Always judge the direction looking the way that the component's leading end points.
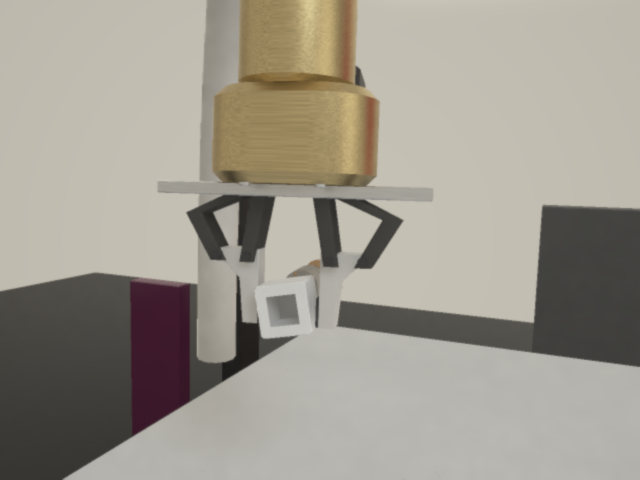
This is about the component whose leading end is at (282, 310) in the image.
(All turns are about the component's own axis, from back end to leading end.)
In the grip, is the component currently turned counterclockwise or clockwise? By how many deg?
Clockwise, 10 deg

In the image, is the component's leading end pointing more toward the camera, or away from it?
Toward
